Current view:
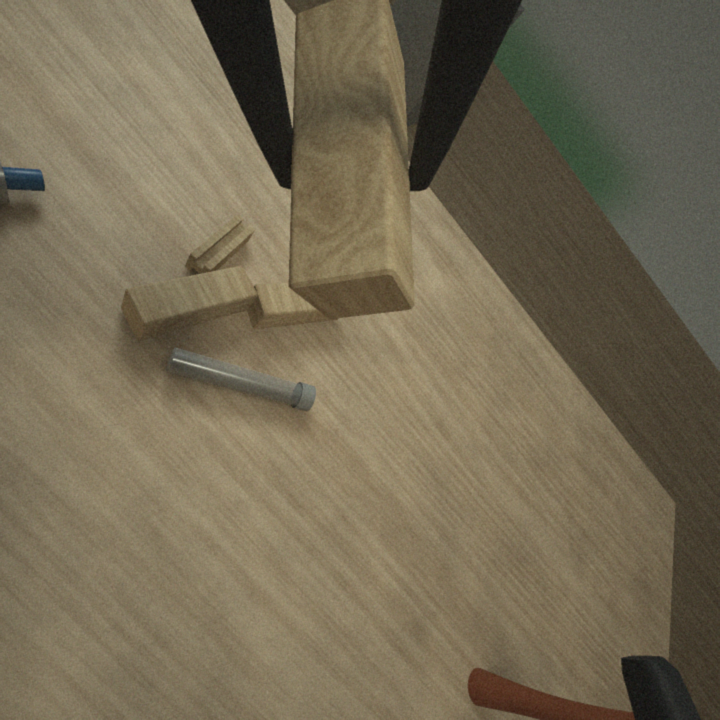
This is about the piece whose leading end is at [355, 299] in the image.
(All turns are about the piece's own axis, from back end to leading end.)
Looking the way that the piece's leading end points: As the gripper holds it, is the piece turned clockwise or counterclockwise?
clockwise
